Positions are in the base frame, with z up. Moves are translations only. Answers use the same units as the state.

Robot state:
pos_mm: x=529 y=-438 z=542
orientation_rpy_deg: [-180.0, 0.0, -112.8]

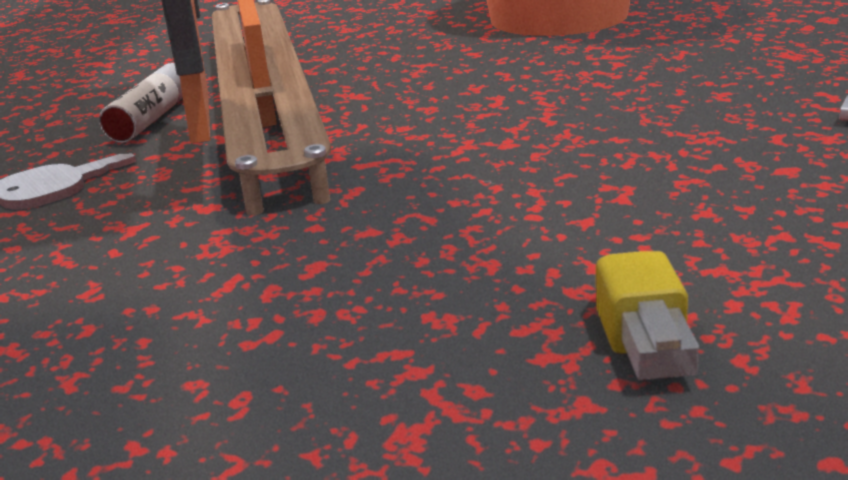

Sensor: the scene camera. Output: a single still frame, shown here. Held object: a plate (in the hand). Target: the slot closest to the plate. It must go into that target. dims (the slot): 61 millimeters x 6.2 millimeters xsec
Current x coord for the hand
529

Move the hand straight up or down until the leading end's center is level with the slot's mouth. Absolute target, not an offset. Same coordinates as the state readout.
x=529 y=-438 z=538
